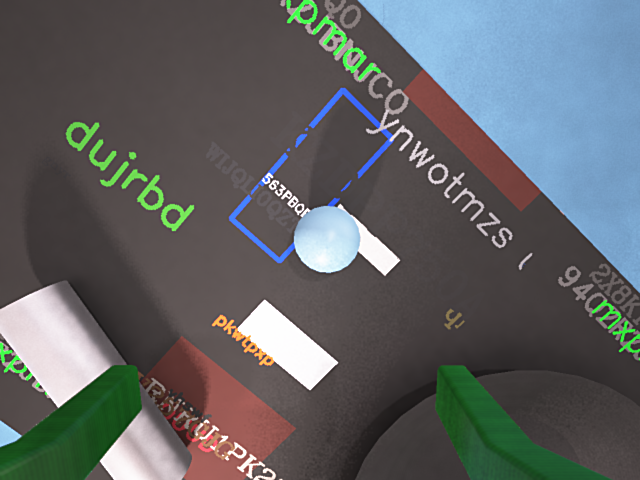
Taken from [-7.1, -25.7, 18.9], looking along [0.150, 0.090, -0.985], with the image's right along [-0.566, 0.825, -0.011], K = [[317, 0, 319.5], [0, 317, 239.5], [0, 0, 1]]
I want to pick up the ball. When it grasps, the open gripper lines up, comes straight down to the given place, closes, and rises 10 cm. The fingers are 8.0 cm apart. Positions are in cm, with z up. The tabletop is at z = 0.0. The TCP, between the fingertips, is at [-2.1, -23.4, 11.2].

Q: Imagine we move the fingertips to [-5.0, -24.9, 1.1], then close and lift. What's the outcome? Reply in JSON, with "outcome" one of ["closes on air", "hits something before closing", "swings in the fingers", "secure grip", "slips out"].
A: {"outcome": "secure grip"}
